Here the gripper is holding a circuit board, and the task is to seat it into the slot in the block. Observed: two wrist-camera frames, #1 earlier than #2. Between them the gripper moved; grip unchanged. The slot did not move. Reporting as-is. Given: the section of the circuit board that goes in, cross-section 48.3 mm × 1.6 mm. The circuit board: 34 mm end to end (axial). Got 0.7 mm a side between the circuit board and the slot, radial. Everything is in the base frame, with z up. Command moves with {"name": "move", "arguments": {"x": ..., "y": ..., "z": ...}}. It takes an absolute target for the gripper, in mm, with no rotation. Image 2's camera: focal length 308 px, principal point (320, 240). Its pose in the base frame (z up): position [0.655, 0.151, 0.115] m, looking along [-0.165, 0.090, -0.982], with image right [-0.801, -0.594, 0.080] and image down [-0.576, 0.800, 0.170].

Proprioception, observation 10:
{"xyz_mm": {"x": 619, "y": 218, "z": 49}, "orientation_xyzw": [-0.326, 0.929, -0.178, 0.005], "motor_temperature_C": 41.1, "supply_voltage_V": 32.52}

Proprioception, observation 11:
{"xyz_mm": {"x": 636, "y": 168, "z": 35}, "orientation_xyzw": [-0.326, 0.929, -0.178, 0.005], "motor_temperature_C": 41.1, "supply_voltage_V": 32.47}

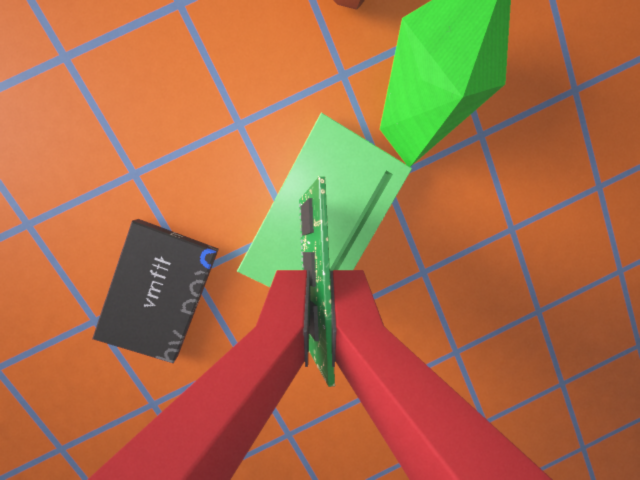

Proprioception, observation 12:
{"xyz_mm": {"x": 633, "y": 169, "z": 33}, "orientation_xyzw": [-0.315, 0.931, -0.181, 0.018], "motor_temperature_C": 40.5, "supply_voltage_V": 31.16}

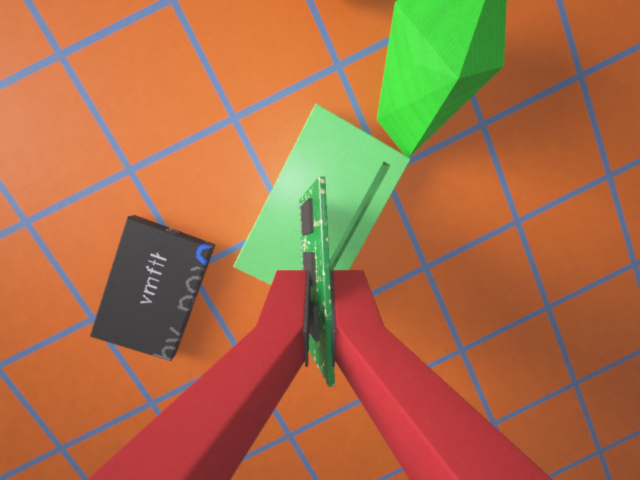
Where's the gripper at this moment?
{"x": 633, "y": 169, "z": 33}

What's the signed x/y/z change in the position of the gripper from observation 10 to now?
{"x": 14, "y": -49, "z": -16}

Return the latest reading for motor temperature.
40.5 C

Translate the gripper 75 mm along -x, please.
{"name": "move", "arguments": {"x": 558, "y": 169, "z": 33}}
